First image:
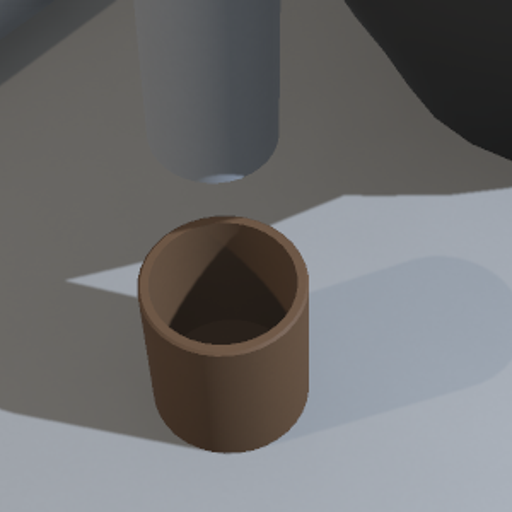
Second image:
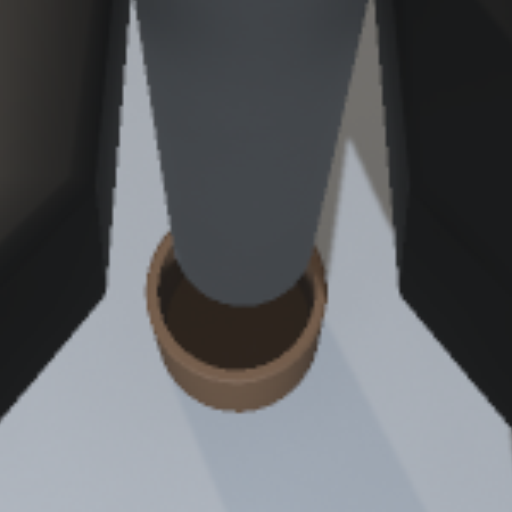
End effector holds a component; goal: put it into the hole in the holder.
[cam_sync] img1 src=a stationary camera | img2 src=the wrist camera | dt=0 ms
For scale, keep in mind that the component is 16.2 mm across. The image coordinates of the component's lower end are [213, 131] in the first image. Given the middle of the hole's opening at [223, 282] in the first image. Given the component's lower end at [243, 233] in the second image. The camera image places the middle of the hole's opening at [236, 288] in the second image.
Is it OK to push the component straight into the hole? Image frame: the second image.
Yes. It's lined up and straight, so push it straight in.
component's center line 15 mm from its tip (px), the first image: [209, 43]
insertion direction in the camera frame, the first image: [-0.01, 0.51, 0.86]
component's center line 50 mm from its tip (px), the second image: [247, 105]
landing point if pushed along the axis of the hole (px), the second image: [244, 288]
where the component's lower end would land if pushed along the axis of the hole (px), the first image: [224, 276]
